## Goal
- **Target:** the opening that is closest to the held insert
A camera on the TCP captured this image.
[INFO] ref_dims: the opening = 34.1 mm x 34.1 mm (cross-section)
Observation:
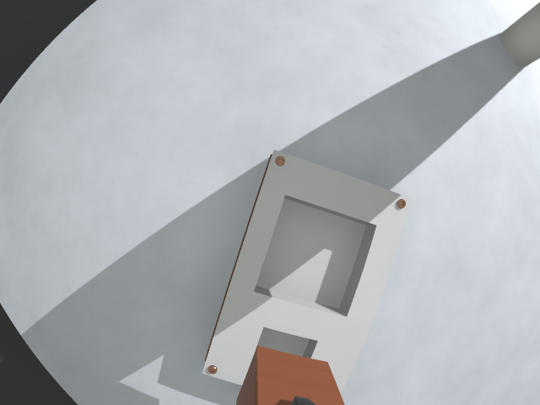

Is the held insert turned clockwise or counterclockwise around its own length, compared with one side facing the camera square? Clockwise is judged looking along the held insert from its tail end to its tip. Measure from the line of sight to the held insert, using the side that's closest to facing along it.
Clockwise
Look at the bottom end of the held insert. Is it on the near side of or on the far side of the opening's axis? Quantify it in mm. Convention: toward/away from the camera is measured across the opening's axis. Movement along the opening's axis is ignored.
Near side, 10 mm
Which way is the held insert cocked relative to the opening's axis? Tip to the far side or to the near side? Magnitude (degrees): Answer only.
Near side, 3.9 degrees
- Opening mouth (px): (282, 358)
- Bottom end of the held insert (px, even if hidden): (281, 381)
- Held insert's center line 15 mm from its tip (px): (283, 400)
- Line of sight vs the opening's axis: 27.6 degrees
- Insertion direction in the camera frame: [-0.04, 0.08, 1.00]
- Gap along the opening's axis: 43 mm
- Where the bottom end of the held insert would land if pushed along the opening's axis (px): (275, 344)
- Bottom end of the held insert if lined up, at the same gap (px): (288, 397)
